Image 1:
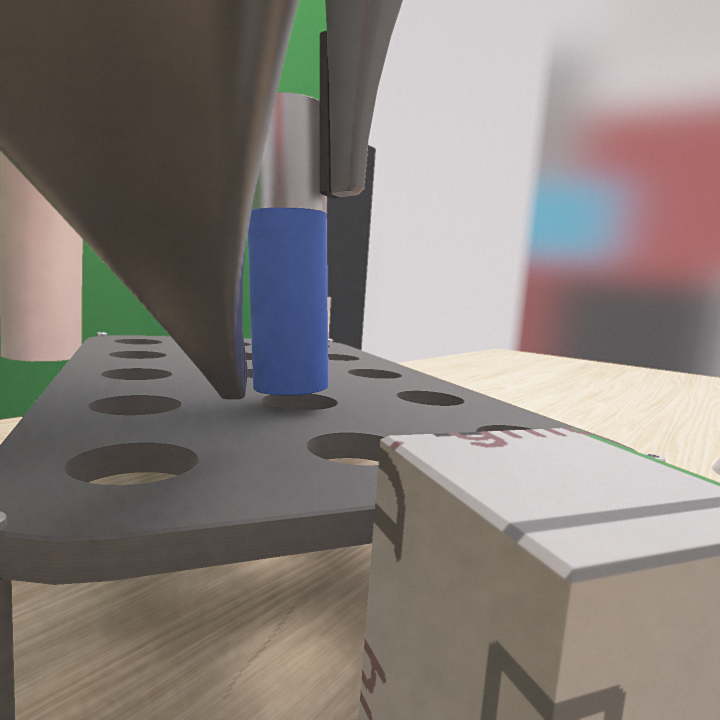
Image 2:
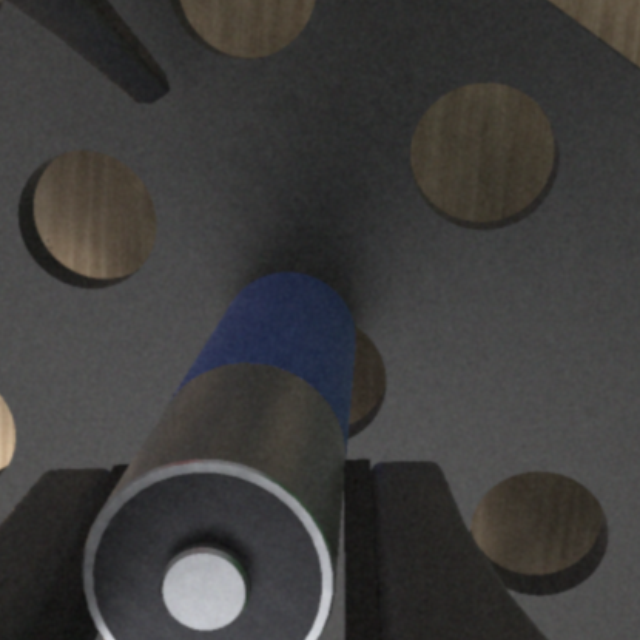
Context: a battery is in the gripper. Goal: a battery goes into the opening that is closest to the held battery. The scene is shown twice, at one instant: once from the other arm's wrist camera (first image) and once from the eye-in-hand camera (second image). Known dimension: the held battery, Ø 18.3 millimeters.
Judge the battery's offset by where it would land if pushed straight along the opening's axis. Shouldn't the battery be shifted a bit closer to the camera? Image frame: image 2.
No

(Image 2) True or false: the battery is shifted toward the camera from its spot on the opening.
True

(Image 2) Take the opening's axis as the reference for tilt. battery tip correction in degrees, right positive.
2

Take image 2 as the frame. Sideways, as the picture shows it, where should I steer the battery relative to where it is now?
Further right

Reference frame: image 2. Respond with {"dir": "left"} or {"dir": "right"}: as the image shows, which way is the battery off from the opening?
{"dir": "left"}

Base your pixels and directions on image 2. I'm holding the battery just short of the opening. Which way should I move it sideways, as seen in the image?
Right.

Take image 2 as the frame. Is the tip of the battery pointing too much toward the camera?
No

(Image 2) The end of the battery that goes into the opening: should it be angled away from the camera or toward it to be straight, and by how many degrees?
Toward the camera, 4°
